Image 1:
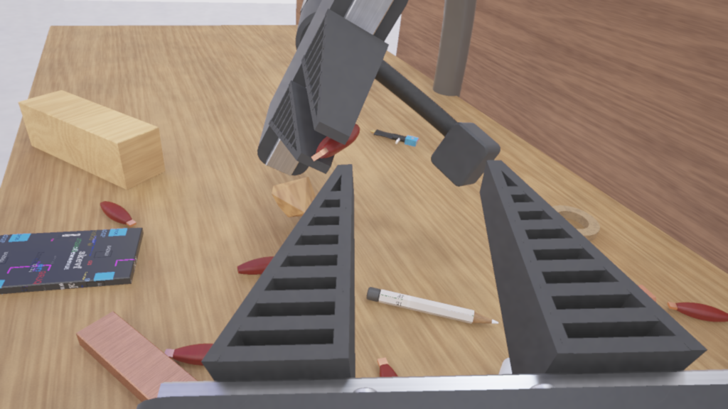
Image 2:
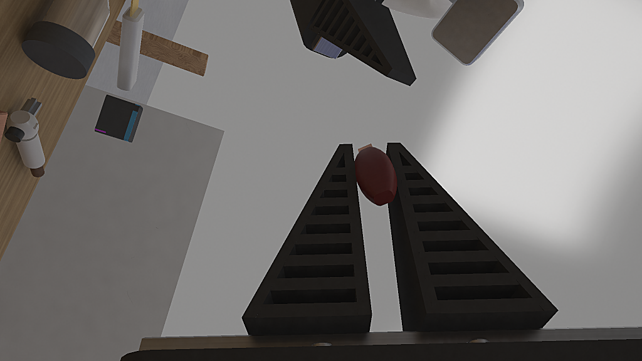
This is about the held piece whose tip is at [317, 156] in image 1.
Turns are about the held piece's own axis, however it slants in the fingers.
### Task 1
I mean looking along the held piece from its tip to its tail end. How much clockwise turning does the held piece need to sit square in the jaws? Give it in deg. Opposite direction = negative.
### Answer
-22

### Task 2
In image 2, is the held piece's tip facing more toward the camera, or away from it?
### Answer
away
